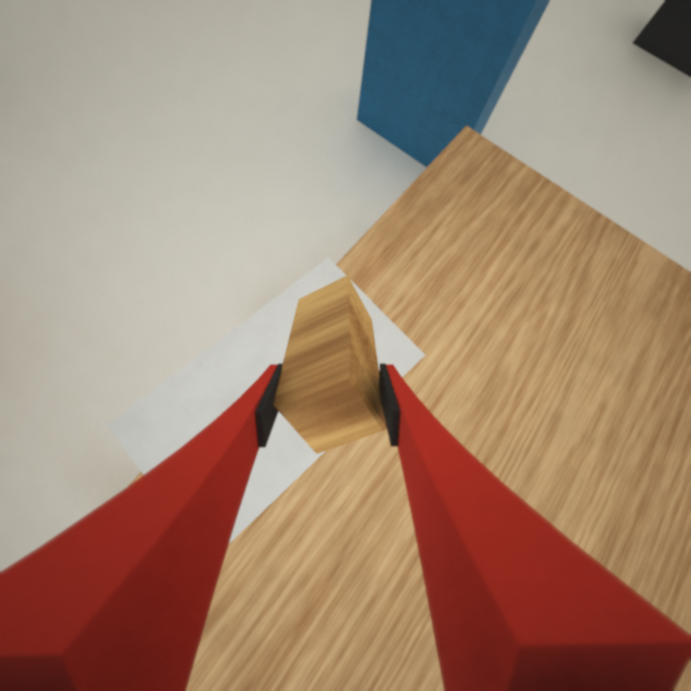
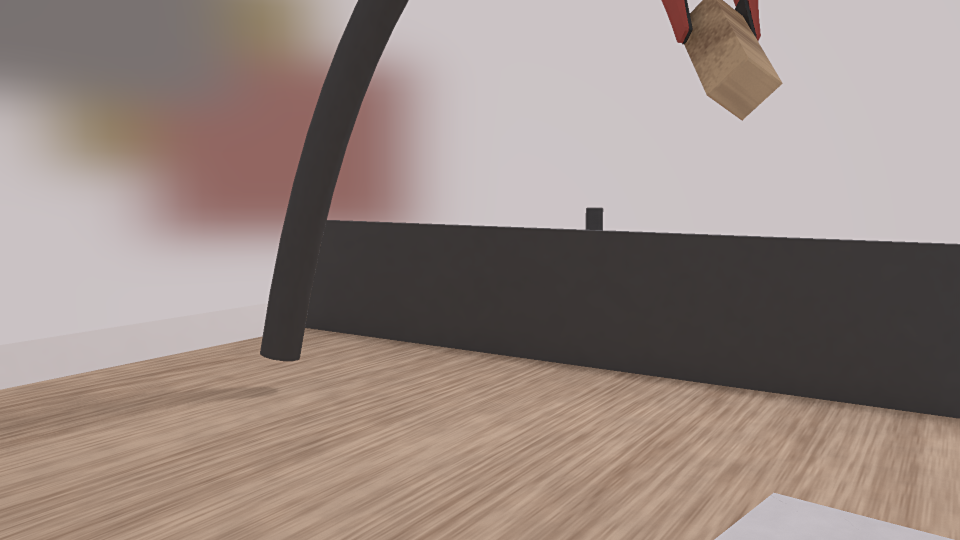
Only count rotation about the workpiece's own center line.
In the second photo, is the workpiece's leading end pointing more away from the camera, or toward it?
Toward
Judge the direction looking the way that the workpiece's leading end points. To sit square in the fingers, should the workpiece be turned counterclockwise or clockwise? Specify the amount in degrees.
Clockwise, 28°
